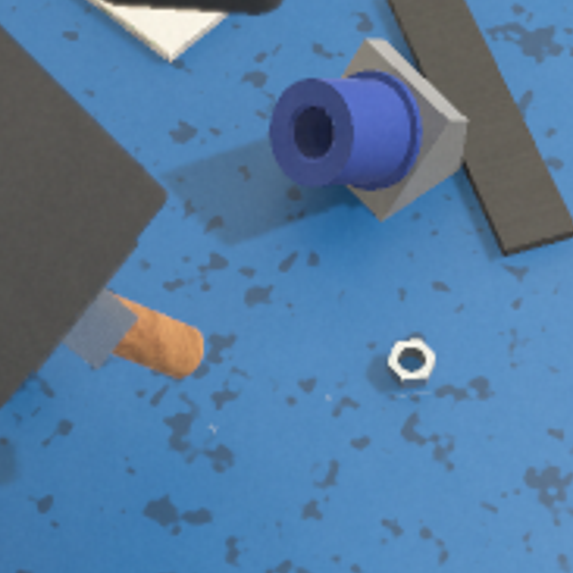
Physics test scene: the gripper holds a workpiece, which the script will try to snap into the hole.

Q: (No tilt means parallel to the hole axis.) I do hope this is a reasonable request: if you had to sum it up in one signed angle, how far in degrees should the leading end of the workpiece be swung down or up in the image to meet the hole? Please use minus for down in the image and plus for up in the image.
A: +23°
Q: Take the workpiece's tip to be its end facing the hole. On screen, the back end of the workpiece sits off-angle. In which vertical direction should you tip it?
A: Down
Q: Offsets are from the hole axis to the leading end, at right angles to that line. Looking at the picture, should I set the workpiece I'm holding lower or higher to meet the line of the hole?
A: higher
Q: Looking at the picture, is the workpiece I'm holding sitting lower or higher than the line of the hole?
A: lower
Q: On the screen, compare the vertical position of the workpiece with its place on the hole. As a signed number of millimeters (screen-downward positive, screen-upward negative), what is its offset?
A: +43.0 mm
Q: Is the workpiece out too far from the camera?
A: No
